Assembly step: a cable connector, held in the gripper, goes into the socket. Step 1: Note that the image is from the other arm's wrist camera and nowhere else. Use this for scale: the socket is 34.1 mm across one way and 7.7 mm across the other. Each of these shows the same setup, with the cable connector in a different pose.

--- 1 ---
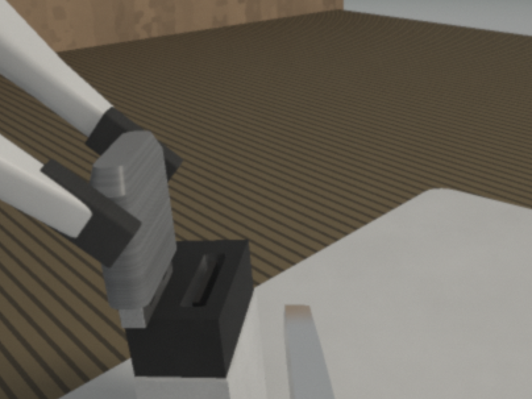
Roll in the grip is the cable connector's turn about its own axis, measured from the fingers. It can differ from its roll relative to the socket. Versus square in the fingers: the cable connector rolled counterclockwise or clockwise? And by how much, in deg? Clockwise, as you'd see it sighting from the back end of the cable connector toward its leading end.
0 degrees
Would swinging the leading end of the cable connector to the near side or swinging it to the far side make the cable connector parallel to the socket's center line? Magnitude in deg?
1 degree to the near side
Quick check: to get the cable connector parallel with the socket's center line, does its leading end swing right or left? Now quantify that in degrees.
1 degree right

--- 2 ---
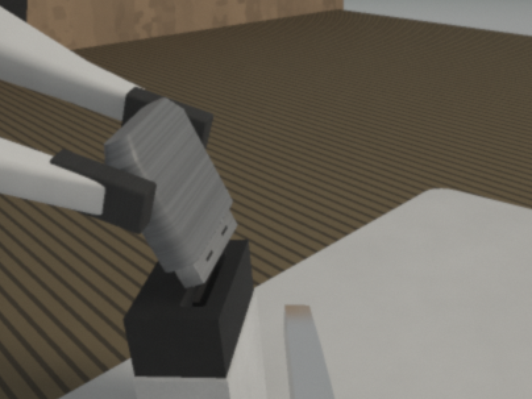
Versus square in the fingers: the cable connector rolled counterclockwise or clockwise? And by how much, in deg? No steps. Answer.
0 degrees
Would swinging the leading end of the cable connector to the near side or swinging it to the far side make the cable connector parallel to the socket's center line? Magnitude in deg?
3 degrees to the far side
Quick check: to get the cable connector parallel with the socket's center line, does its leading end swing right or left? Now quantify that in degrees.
20 degrees left

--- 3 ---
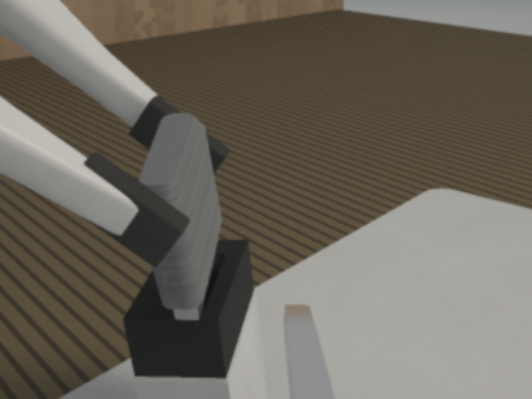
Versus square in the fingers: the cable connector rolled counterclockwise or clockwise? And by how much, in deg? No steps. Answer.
0 degrees
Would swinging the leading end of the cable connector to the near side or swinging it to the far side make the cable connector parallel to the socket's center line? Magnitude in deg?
17 degrees to the near side
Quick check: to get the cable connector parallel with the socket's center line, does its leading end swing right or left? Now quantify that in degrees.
3 degrees left

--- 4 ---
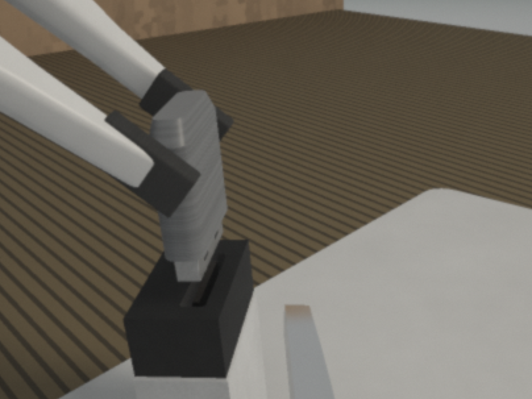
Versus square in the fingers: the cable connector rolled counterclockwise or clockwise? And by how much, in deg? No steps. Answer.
0 degrees
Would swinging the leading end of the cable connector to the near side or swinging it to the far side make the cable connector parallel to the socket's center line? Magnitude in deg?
0 degrees
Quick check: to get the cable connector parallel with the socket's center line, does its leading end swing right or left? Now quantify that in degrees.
0 degrees

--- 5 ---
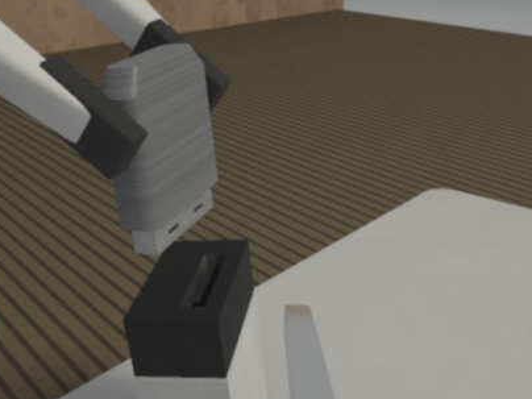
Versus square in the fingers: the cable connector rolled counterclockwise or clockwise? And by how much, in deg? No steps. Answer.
0 degrees
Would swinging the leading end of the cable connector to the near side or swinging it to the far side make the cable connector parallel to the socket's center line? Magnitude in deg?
1 degree to the far side
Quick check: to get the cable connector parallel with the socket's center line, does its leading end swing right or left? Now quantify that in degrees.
0 degrees

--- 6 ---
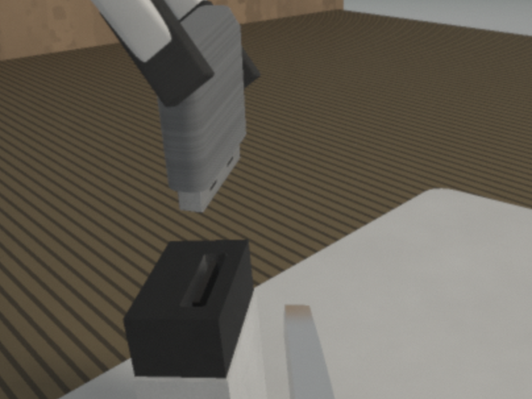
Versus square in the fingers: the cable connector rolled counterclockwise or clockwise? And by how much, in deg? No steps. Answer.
4 degrees clockwise
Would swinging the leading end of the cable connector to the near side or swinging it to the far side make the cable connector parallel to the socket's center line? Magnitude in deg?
9 degrees to the near side
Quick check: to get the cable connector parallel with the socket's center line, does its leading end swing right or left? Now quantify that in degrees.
2 degrees right

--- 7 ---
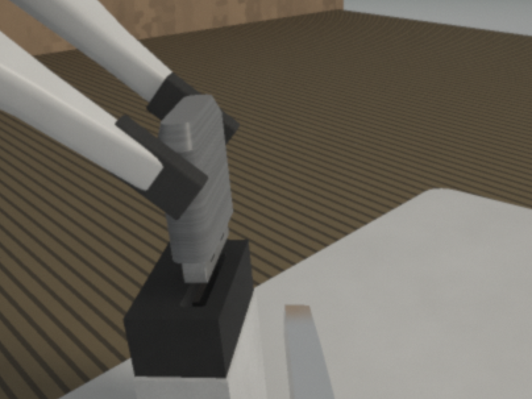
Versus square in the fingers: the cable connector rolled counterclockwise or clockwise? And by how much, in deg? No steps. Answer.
0 degrees
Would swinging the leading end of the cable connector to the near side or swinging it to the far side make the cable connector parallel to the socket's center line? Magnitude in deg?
0 degrees
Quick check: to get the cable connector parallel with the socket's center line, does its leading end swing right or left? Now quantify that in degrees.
0 degrees

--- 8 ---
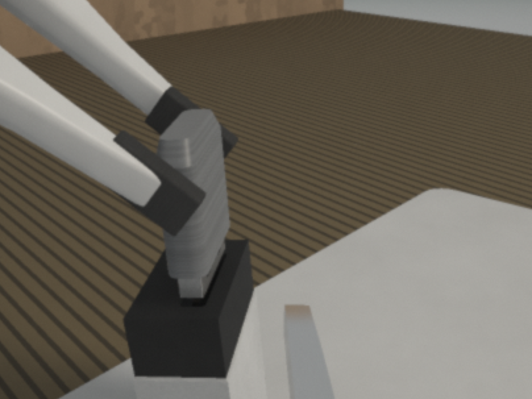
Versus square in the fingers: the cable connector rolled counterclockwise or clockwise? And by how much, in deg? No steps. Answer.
0 degrees
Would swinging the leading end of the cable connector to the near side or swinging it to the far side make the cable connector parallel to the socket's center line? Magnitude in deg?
0 degrees
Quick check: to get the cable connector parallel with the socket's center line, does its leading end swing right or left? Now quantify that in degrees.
1 degree right
